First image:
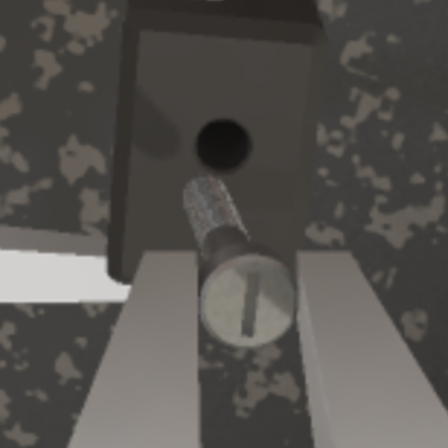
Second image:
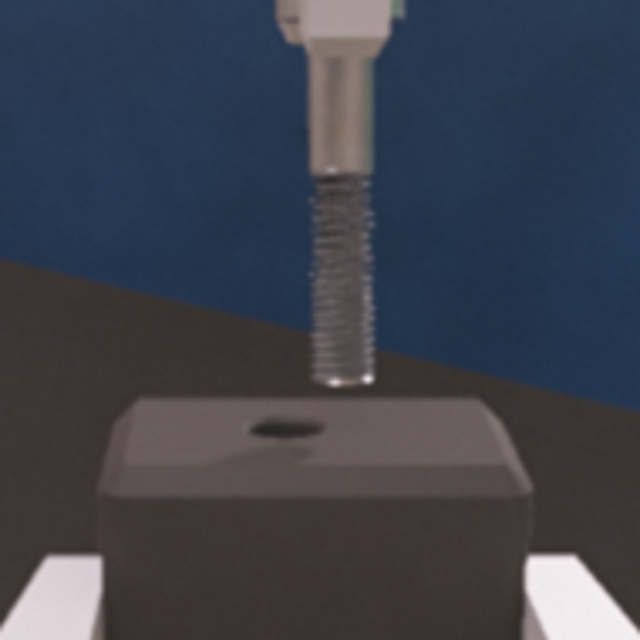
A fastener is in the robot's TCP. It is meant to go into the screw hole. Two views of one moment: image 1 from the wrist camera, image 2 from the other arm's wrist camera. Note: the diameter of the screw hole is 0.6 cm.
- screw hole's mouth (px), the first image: (222, 146)
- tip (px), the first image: (204, 195)
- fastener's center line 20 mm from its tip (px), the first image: (232, 261)
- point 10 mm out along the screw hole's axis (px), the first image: (224, 175)
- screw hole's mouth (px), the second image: (284, 427)
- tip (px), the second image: (342, 381)
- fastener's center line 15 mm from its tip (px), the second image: (341, 186)
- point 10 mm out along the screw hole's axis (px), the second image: (285, 303)
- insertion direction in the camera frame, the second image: [0.00, 0.93, 0.37]
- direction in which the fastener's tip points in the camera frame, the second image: [0.02, 0.97, 0.24]
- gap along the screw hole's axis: 4 mm
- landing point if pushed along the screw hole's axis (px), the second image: (341, 432)
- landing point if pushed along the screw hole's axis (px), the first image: (203, 182)
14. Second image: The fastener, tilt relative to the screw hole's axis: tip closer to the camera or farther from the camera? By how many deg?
7° closer
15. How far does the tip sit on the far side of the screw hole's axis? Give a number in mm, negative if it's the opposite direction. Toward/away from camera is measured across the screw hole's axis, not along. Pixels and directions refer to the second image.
-1
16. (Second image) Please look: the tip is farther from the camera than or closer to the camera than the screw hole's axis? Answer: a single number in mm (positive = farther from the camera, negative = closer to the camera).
-1
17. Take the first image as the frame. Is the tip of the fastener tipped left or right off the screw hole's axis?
left
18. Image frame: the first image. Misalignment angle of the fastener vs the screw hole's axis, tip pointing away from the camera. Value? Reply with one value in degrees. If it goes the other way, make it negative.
0
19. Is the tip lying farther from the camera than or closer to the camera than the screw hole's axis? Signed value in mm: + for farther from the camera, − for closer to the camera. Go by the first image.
+4
